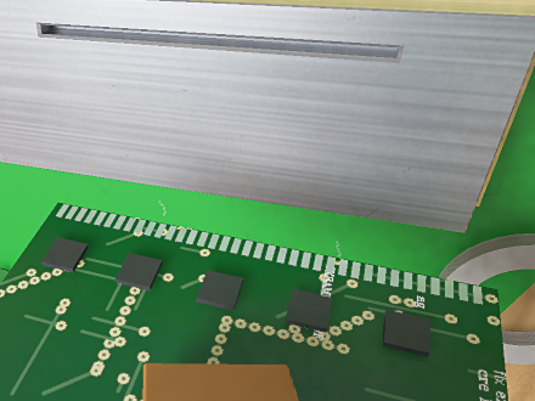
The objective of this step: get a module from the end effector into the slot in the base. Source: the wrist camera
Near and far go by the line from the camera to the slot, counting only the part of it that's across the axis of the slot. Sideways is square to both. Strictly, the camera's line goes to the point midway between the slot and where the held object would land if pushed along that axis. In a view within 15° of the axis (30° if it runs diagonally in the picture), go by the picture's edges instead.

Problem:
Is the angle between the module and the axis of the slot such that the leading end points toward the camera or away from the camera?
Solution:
toward
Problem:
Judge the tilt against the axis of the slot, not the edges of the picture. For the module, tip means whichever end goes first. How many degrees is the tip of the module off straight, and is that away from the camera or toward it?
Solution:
8°, toward the camera
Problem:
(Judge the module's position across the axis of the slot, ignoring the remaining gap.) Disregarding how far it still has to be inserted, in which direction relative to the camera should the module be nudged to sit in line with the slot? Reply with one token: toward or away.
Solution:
toward
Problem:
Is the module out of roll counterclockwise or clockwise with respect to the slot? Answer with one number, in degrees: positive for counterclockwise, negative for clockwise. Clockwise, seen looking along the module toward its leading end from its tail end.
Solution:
-1
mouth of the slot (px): [200, 40]
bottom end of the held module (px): [252, 243]
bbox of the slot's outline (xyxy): [43, 25, 391, 58]
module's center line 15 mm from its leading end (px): [231, 307]
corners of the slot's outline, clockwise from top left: [43, 25], [391, 48], [389, 58], [45, 34]
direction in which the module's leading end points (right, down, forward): [0.34, -0.69, 0.64]
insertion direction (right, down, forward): [0.34, -0.58, 0.74]
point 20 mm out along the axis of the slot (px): [171, 73]
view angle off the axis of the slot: 22°
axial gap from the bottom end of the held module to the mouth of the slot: 35.8 mm
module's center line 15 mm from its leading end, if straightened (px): [233, 298]
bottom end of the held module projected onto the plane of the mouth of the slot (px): [283, 152]
